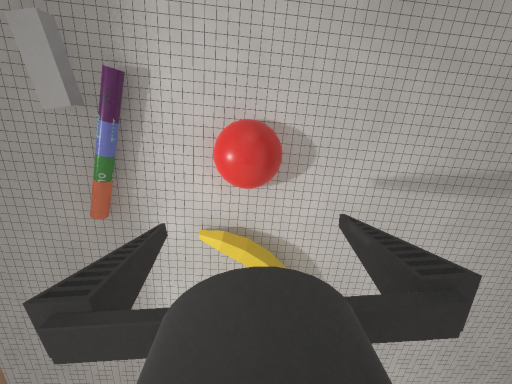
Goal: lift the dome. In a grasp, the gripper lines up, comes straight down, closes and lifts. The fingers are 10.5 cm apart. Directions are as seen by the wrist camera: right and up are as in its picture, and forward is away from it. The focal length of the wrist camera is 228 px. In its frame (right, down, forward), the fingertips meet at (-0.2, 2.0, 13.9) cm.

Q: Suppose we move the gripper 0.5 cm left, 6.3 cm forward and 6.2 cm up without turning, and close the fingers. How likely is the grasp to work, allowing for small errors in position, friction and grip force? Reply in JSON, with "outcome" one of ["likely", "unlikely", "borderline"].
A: {"outcome": "unlikely"}

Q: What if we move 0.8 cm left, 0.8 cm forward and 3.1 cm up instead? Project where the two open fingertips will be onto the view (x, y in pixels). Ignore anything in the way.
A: (158, 179) and (321, 170)

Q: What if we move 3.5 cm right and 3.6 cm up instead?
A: (225, 170) and (397, 161)

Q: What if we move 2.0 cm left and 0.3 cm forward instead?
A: (135, 228) and (305, 219)

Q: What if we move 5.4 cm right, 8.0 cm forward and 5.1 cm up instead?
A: (255, 162) and (364, 156)

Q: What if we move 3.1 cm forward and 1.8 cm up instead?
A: (182, 198) and (323, 191)

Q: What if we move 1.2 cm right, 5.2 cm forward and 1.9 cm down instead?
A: (205, 242) and (331, 235)

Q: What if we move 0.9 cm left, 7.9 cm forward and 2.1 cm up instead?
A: (189, 193) and (299, 188)

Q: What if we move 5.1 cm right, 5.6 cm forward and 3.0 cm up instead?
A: (252, 183) and (374, 177)
